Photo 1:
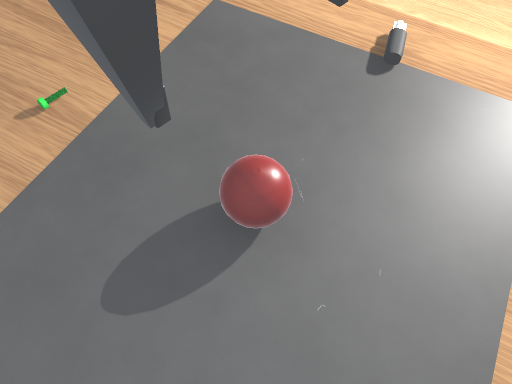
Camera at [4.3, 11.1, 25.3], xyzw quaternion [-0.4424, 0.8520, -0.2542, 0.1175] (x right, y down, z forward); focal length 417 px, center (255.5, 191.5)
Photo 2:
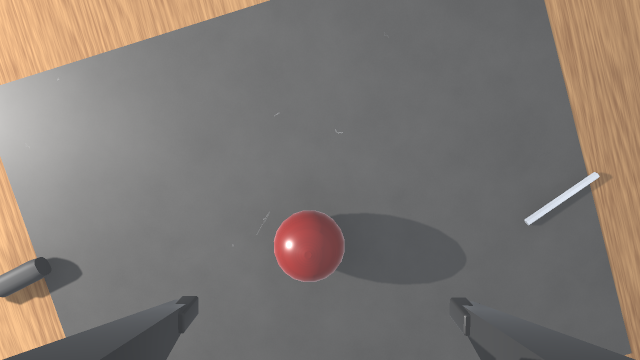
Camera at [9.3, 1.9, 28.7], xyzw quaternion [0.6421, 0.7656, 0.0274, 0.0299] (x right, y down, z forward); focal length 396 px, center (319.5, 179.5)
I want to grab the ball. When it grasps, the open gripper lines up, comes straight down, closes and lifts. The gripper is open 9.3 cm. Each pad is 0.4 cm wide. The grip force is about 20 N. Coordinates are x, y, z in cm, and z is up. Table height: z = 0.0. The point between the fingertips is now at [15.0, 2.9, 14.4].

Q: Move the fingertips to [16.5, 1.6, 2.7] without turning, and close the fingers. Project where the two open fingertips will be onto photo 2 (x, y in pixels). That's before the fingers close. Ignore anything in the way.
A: [231, 253] and [370, 254]

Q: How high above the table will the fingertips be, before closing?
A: 2.7 cm

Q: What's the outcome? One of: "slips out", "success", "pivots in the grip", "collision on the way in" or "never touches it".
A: success
